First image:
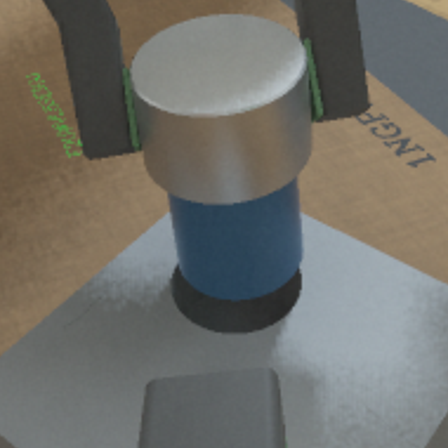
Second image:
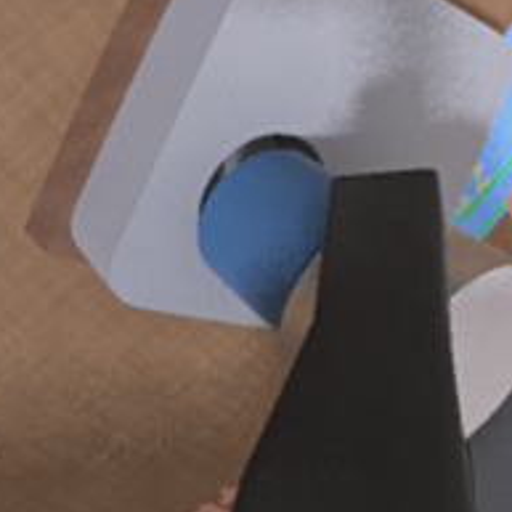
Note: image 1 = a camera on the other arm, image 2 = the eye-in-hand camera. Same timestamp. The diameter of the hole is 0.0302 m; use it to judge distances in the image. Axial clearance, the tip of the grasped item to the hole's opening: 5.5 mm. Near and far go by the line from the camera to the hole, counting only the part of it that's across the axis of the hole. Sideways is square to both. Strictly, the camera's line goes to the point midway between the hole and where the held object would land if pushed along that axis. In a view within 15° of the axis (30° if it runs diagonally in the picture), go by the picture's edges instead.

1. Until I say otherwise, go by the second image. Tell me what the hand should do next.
Tilt the grasped item's rear end 3 deg nearer to the camera, pivoting on its tip. Shift the grasped item 0.0025 m toward the top of the picture and 0.0031 m further from the camera. Then guide it straight in.
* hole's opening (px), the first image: [236, 280]
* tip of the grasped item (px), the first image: [240, 250]
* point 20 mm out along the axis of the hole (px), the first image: [233, 214]
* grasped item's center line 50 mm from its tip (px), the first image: [219, 70]
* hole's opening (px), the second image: [265, 203]
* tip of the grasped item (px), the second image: [263, 217]
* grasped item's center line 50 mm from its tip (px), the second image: [455, 361]
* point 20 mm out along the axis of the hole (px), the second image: [327, 247]
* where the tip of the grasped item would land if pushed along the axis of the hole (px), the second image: [248, 205]
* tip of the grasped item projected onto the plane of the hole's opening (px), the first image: [241, 268]
